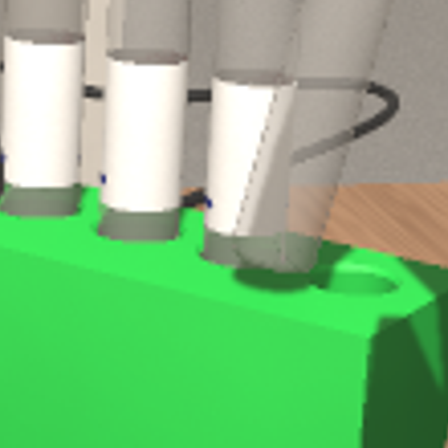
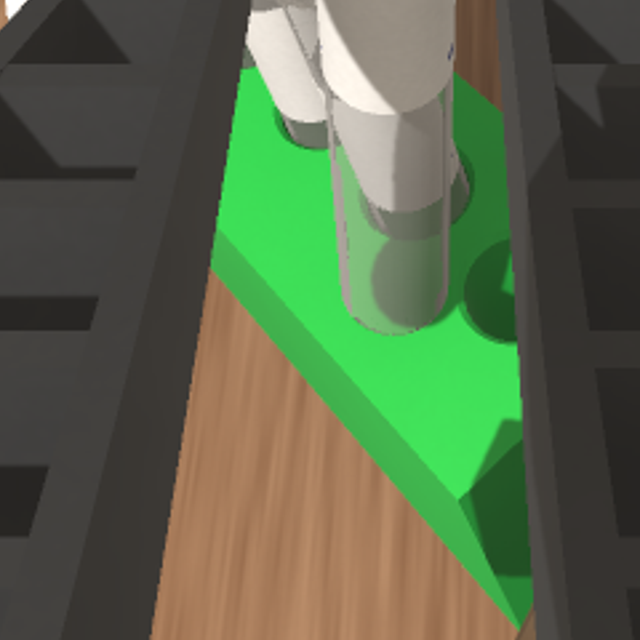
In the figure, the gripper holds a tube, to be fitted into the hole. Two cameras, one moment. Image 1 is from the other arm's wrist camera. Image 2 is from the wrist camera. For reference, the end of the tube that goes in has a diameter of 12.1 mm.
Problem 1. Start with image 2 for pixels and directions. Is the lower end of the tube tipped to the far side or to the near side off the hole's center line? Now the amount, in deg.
far side, 6°

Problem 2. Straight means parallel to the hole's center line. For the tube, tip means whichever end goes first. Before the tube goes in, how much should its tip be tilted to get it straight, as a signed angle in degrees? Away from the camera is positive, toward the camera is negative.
-6°

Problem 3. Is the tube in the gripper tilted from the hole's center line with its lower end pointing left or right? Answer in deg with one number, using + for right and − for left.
-11

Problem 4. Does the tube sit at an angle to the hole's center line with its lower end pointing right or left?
left
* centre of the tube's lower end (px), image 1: (270, 259)
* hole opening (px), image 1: (353, 279)
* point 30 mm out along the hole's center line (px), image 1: (369, 77)
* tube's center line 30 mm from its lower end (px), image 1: (330, 57)
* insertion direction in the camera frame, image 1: [-0.10, 0.96, 0.25]
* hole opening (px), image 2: (518, 284)
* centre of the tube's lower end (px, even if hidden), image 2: (394, 287)
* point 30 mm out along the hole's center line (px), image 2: (466, 135)
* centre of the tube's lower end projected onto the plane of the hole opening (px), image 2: (402, 305)
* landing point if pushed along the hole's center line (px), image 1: (268, 286)

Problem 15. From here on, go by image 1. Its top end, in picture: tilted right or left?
right

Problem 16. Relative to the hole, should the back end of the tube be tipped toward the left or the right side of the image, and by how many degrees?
Toward the left side, 12 degrees
